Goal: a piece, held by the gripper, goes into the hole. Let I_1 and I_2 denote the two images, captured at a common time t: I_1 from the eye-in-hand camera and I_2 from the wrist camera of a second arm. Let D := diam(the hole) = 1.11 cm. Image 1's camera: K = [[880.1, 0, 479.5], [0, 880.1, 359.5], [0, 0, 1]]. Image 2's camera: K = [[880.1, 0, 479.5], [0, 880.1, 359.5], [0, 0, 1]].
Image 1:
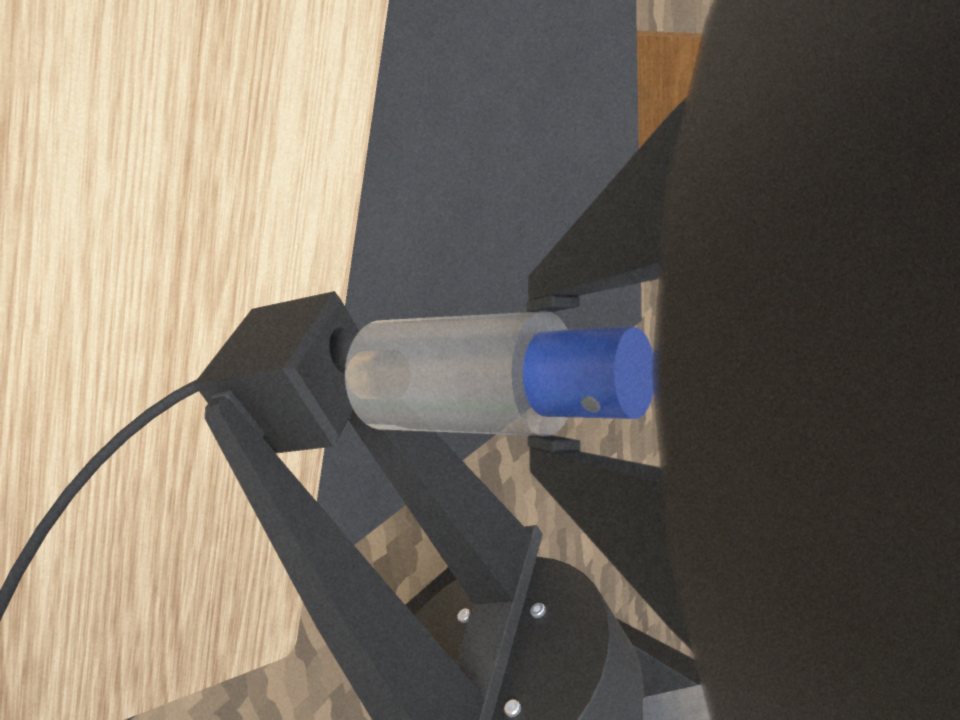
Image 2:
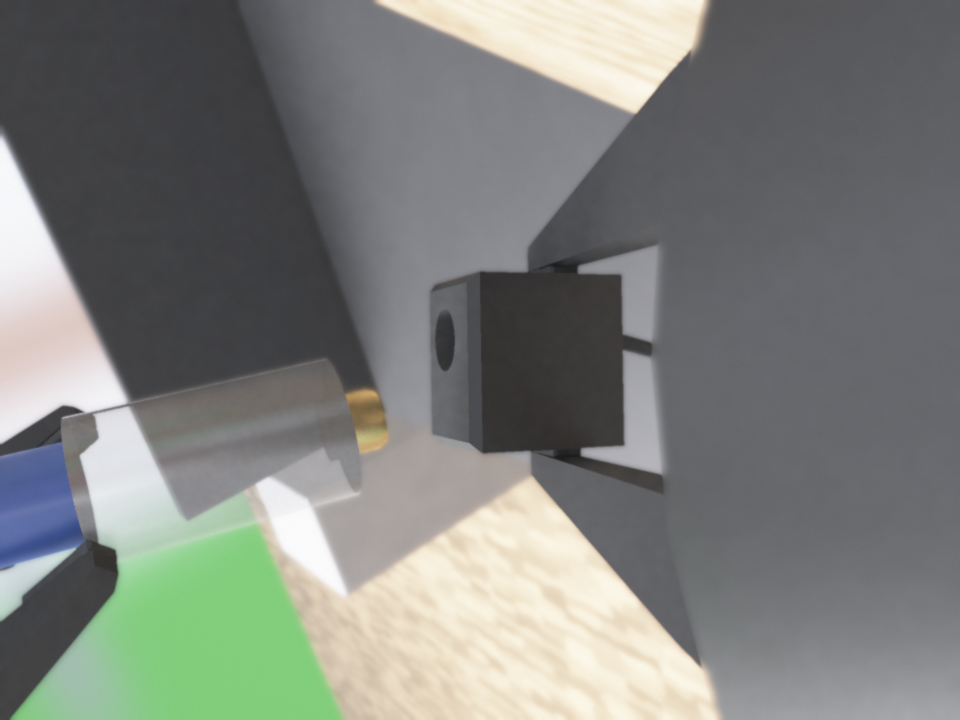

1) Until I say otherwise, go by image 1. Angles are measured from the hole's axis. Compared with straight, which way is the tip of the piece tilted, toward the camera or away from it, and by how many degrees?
Away from the camera, 10.1°

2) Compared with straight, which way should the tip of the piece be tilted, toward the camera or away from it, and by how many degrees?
Toward the camera, 10.1°

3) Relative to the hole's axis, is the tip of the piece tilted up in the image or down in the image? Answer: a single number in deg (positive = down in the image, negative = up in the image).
-6.1

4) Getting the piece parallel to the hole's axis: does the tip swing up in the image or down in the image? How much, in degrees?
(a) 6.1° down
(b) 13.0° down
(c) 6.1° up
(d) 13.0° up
a

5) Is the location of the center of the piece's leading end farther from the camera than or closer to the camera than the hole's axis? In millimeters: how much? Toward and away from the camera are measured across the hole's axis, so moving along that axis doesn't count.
Closer, 12 mm

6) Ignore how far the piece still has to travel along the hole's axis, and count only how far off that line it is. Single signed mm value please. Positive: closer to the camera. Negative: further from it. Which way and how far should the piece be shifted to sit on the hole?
-12
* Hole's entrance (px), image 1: [343, 350]
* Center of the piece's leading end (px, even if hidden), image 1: [360, 374]
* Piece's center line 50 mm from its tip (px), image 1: [554, 373]
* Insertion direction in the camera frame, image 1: [-0.89, 0.14, 0.44]
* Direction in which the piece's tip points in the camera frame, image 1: [-0.81, 0.01, 0.59]
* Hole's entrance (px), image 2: [444, 340]
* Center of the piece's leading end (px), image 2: [379, 416]
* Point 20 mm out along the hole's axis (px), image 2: [331, 340]
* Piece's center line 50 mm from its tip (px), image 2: [69, 494]
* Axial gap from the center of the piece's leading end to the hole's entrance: 12 mm
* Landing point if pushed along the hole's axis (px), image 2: [443, 414]
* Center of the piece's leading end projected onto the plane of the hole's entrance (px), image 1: [318, 381]

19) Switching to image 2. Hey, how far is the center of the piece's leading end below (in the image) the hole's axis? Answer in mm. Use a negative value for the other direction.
+13
